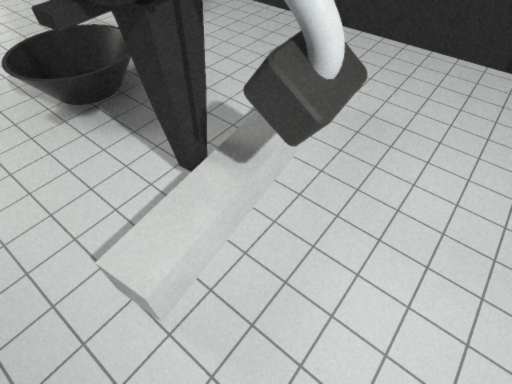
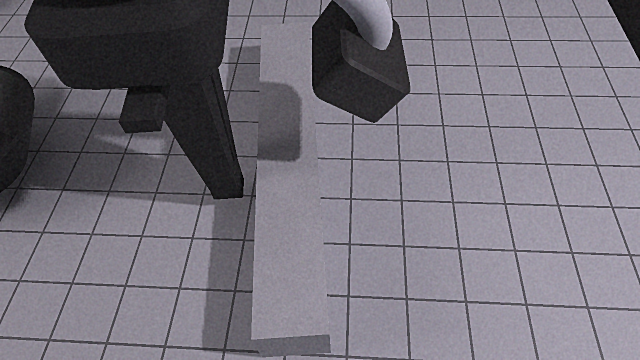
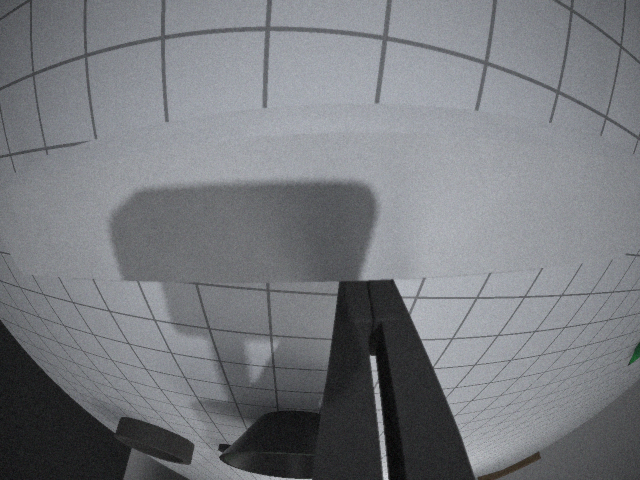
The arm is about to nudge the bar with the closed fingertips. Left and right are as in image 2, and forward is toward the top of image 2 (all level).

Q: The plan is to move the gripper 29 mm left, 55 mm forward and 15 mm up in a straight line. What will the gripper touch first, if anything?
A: Nothing
